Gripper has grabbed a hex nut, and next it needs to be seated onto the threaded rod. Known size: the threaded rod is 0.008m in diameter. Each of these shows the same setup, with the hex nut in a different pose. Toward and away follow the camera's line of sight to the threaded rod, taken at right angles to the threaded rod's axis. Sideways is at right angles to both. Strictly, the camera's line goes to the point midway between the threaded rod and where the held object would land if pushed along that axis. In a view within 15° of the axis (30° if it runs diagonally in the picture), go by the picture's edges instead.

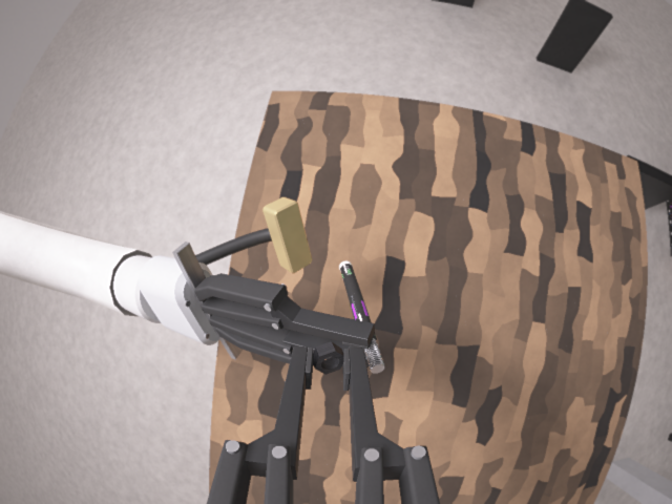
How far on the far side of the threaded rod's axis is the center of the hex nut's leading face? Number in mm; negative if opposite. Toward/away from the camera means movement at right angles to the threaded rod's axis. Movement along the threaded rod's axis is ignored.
-25

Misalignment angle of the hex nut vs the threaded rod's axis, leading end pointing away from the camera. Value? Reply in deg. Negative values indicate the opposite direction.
5

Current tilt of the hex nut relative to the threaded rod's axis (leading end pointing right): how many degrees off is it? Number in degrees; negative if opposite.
-10

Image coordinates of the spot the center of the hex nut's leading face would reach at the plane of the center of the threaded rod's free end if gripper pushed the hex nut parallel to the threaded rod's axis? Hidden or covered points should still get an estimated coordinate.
(325, 350)

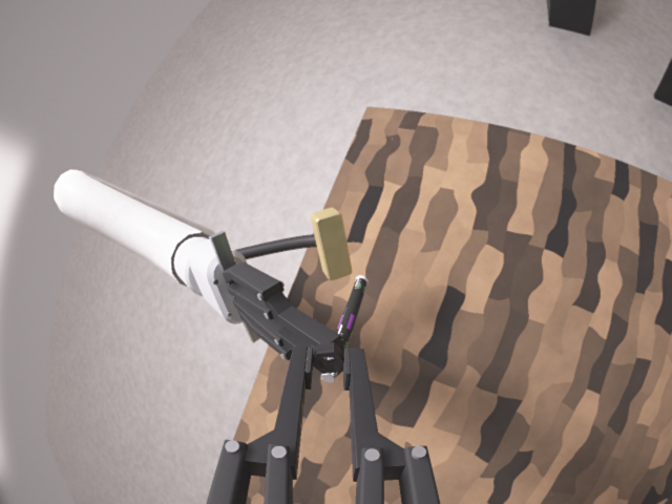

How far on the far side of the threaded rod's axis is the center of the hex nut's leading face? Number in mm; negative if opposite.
-26

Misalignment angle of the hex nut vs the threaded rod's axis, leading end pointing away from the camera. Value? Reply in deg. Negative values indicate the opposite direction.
8

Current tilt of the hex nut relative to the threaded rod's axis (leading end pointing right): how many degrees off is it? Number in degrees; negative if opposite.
-13

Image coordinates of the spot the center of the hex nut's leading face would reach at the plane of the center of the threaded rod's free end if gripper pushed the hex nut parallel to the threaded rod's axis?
(331, 345)

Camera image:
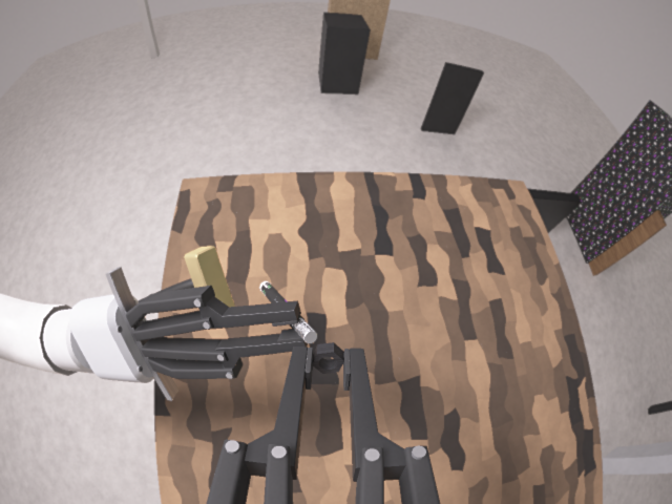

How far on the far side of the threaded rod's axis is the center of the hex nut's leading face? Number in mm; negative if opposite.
-3

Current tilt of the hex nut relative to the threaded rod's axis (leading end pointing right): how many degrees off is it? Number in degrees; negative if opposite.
29

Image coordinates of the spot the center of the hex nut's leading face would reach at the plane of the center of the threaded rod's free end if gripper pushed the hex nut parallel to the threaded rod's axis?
(308, 332)

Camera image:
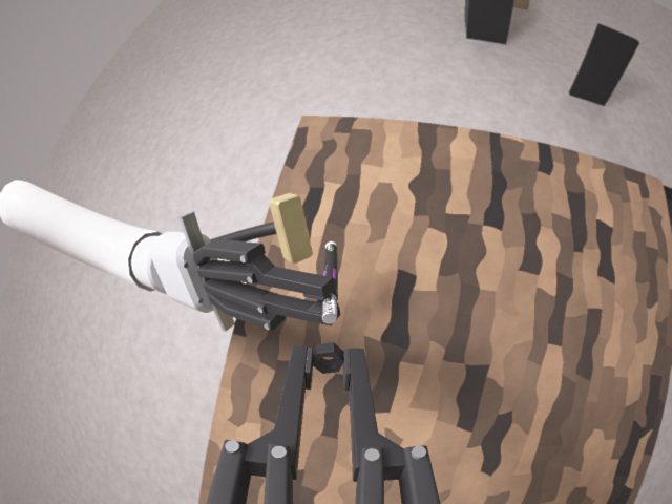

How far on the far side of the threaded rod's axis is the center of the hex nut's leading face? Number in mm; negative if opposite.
0

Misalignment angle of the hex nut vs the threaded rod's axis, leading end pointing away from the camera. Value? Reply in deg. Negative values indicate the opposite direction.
0

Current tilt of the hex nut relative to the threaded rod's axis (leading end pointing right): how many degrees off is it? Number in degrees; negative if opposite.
0

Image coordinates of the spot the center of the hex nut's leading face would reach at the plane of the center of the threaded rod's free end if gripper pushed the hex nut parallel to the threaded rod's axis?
(329, 318)

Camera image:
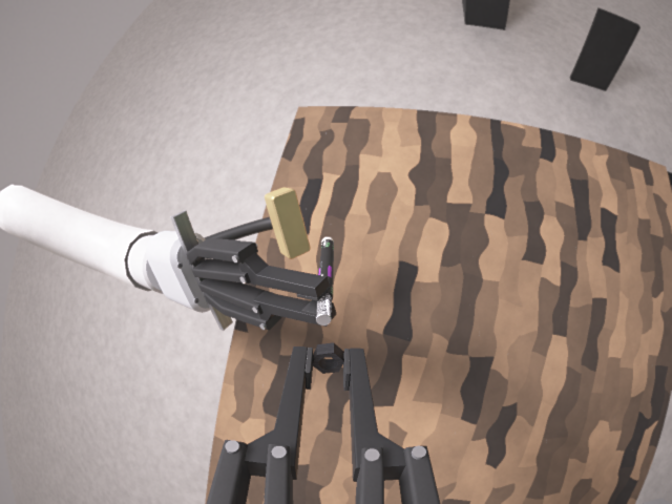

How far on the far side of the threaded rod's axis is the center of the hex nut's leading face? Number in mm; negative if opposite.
2

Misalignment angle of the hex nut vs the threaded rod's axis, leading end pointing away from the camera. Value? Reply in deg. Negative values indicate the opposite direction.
0

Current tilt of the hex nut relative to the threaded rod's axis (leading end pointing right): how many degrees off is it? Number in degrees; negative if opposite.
0

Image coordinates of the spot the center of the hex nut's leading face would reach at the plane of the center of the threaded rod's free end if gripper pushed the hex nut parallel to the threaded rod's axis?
(329, 323)
